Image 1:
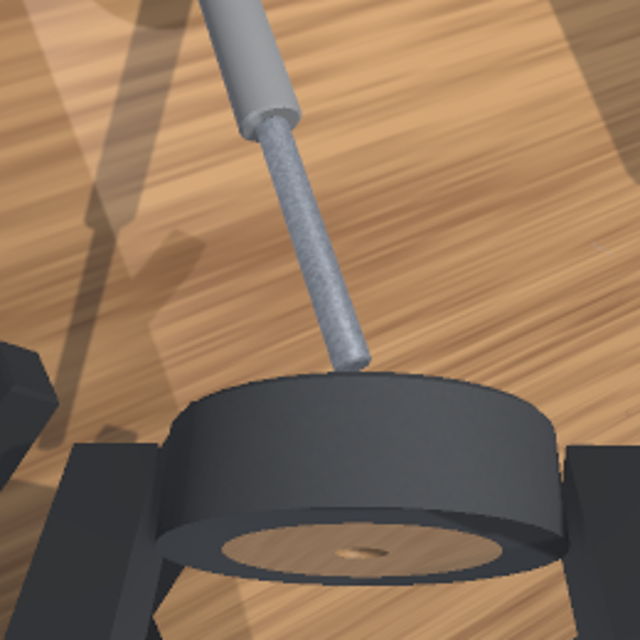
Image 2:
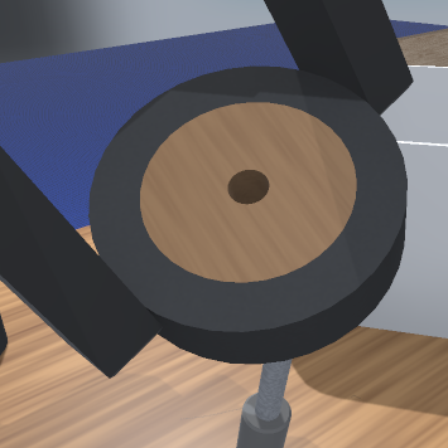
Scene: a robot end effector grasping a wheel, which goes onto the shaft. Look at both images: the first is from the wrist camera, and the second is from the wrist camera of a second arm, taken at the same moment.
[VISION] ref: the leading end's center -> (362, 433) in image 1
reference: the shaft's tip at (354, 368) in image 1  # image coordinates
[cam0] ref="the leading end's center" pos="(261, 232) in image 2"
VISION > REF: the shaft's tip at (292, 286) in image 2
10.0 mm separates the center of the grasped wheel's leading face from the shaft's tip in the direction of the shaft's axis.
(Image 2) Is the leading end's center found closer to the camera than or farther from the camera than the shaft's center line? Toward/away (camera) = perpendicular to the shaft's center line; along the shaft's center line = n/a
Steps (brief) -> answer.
Image 2: leading end at (261, 232), shaft at (292, 286)
Image 1: leading end at (362, 433), shaft at (354, 368)
Let g be the gap along the axis, d the offset away from image 2's camera, and s the offset to the right in image 2
s ≈ -6.9 mm
In image 2 it looks 7.9 mm out along the axis: 0.67 g + 0.74 d + 0.03 s = 7.9
In image 1 it looks 7.6 mm out along the axis: 0.96 g - 0.14 d + 0.25 s = 7.6
Solving: g = 10.0 mm, d = 1.9 mm
=> farther

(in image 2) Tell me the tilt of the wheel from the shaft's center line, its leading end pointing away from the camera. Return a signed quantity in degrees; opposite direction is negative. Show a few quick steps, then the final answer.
Leading end at (261, 232)
10 mm back along its center line: (251, 198)
If it were straight, that would be at (267, 187)
The difference has a component of 11.3 px closer to the camera
At about 4.27 px/mm, that's 11.3 / 4.27 = 2.6 mm
Its rear end leans asin(2.6 / 10) = 15° that way, so its leading end points farther from the camera
=> +15

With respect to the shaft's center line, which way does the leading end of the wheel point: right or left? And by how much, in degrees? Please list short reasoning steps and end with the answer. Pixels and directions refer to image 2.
Leading end at (261, 232)
10 mm back along its center line: (251, 198)
If it were straight, that would be at (267, 187)
The difference has a component of 13.6 px left
At about 6.49 px/mm, that's 13.6 / 6.49 = 2.1 mm
Its rear end leans asin(2.1 / 10) = 12° that way, so its leading end points right
=> right, 12 deg
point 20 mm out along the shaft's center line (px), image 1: (406, 521)
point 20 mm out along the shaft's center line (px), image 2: (310, 203)
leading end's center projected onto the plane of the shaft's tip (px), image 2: (255, 271)
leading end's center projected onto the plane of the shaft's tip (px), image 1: (337, 357)
